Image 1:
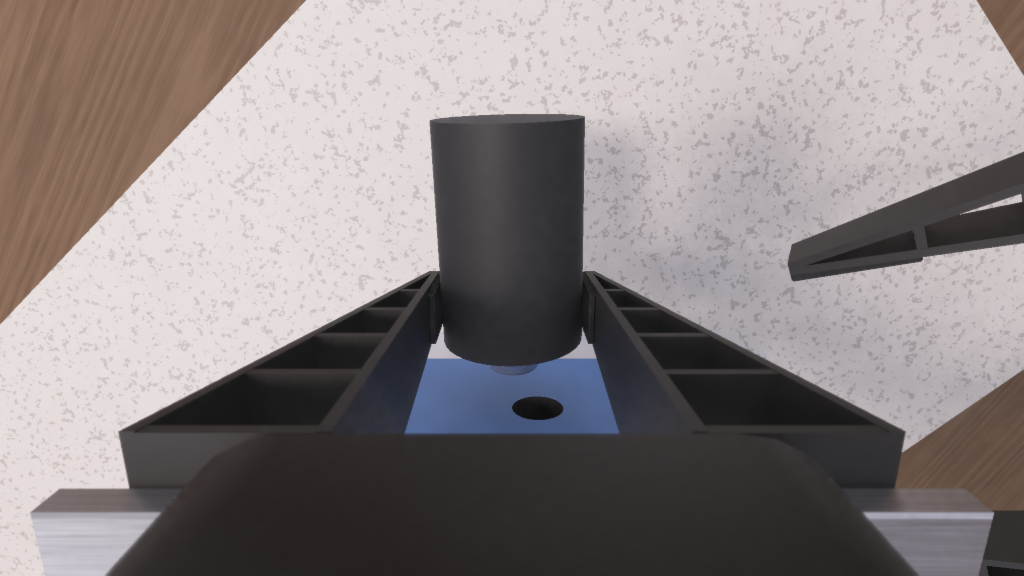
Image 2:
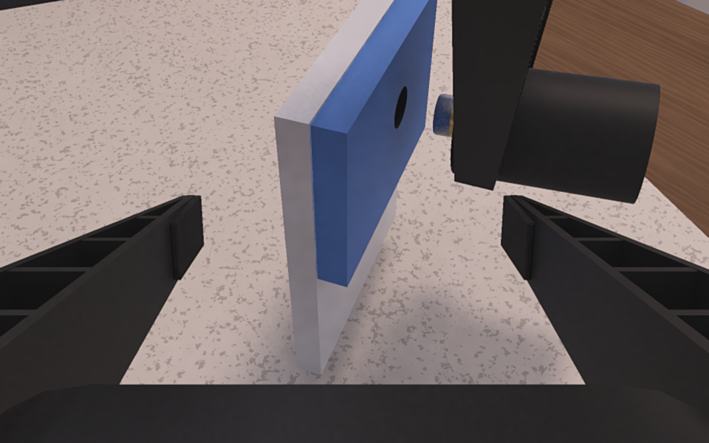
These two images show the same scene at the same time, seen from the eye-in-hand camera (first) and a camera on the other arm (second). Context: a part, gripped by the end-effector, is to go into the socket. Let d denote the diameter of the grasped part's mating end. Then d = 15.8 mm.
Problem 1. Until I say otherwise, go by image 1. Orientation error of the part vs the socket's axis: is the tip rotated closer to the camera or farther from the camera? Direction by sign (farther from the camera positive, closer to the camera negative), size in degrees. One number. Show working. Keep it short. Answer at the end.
If it were straight, the part would be seen about 67° from end-on
It's seen about 64° from end-on
Its tail end leans 67 - 64 = 3° closer to the camera, so its tip points farther from the camera
=> +3
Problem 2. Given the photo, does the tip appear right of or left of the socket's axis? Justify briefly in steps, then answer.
Tip at (513, 364), socket at (537, 407)
Gap along the axis ≈ 12.5 mm
Pushed straight in, it lands at (513, 400)
Its miss has a component of 24.1 px left
Scale that way ≈ 3.16 px/mm
Offset = 24.1 / 3.16 = 7.6 mm
=> Left
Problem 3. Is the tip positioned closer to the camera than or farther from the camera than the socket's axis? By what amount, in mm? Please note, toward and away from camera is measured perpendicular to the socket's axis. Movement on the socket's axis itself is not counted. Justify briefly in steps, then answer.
Image 1: tip at (513, 364), socket at (537, 407)
Image 2: tip at (437, 114), socket at (400, 107)
Let g be the gap along the axis, d the offset away from image 1's camera, and s the offset to the right in image 1
s ≈ -7.6 mm
In image 1 it looks 13.2 mm out along the axis: 0.89 g + 0.45 d + 0.01 s = 13.2
In image 2 it looks -0.5 mm across the axis (down is positive): 0.82 d + 0.57 s = -0.5
Solving: g = 12.6 mm, d = 4.7 mm
=> 4.7 mm farther
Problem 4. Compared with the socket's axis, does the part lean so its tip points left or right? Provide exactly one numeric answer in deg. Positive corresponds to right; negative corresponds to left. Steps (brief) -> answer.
Tip at (513, 364)
50 mm back along its center line: (509, 207)
If it were straight, that would be at (513, 205)
The difference has a component of 3.9 px left
At about 3.44 px/mm, that's 3.9 / 3.44 = 1.1 mm
Its tail end leans asin(1.1 / 50) = 1° that way, so its tip points right
=> +1
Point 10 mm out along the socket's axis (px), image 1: (538, 378)
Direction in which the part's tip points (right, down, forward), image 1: [0.02, 0.94, 0.33]
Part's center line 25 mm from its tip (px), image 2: (503, 123)
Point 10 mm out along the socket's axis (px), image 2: (426, 113)
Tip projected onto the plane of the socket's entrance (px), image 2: (406, 107)
